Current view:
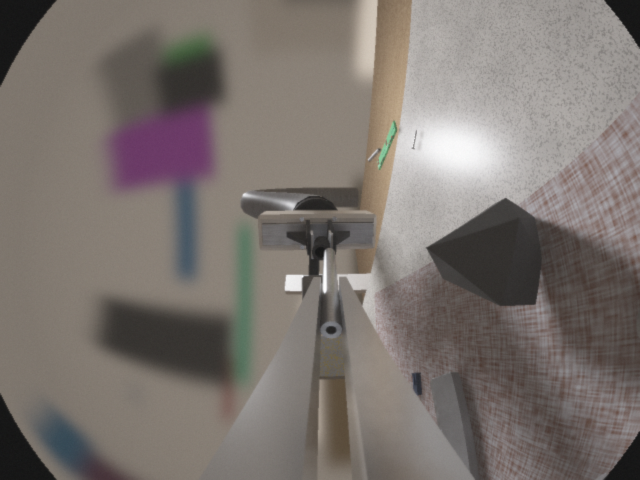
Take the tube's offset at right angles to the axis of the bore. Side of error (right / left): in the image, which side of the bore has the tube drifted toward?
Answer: Right

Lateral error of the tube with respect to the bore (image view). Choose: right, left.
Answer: Right

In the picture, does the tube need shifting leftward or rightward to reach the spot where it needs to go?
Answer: It needs shifting leftward.
